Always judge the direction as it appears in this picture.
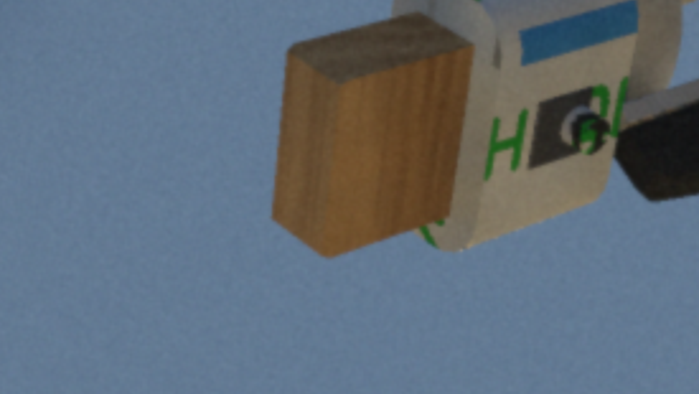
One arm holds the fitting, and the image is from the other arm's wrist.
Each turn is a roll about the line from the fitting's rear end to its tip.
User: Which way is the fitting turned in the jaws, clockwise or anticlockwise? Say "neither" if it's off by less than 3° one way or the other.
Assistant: Anticlockwise
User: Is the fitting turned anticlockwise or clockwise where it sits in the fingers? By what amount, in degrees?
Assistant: 29° anticlockwise
